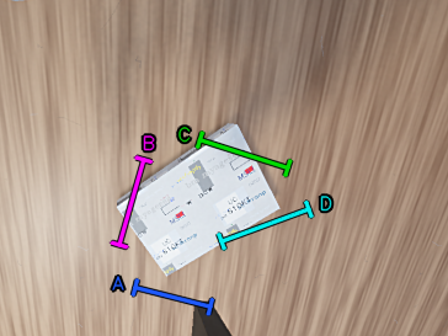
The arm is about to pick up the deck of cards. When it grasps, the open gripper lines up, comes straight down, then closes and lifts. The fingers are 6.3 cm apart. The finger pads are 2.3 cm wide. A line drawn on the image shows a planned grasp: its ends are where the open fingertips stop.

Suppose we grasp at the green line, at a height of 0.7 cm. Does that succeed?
No
